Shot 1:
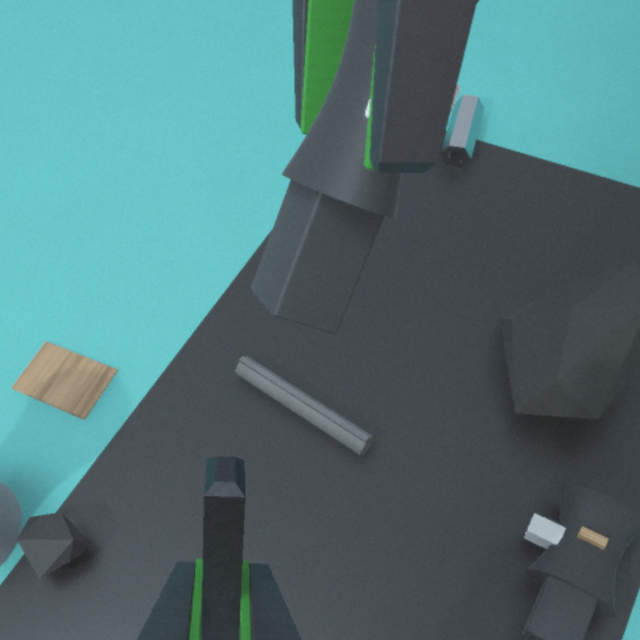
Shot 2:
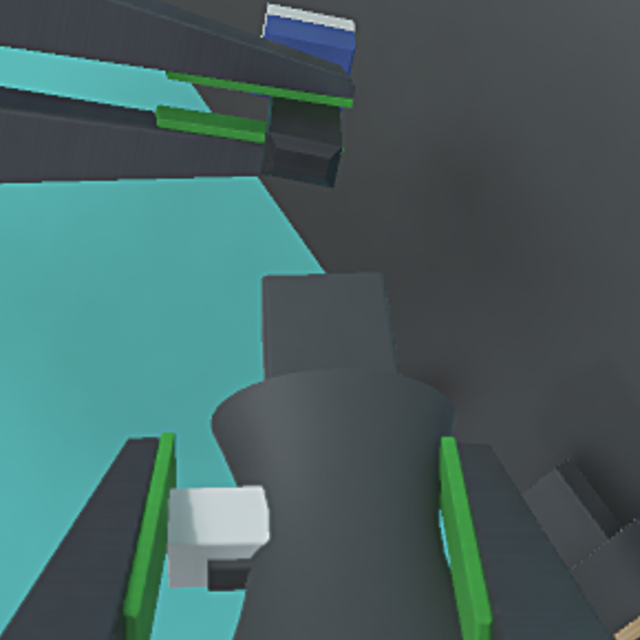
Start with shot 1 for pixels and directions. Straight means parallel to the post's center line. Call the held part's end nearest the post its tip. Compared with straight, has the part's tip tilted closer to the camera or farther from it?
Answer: Closer to the camera.
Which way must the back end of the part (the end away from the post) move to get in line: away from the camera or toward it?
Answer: Toward it
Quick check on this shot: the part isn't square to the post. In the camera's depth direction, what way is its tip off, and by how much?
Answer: Toward the camera, 8.4°
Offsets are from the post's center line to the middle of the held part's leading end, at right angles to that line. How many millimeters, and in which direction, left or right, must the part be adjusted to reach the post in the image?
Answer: 10 mm, left
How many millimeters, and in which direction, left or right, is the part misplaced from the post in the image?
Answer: 10 mm, right
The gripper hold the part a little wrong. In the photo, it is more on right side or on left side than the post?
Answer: Right side
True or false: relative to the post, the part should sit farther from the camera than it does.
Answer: False
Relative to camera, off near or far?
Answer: Far
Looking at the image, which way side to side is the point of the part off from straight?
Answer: Left
